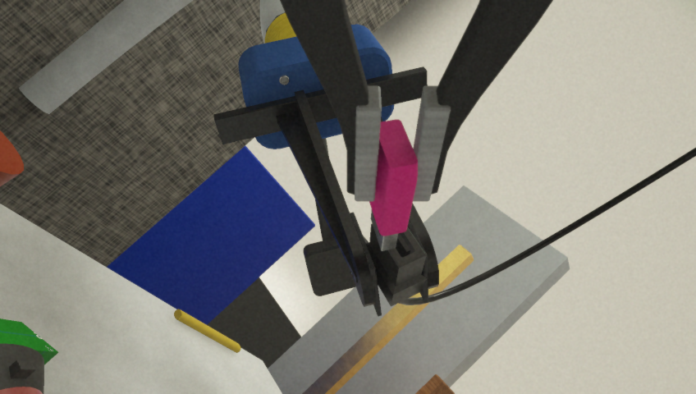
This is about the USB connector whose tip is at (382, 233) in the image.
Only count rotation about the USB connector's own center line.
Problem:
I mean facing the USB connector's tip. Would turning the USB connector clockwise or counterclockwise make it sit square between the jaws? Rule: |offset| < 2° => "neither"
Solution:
Counterclockwise

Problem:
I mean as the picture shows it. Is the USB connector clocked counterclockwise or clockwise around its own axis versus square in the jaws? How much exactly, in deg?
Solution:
14.2° counterclockwise

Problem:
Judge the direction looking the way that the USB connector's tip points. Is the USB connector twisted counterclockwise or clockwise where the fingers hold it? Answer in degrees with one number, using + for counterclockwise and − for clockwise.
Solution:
14.2

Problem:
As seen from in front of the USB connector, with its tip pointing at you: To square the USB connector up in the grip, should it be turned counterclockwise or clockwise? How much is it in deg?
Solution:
14.2° counterclockwise
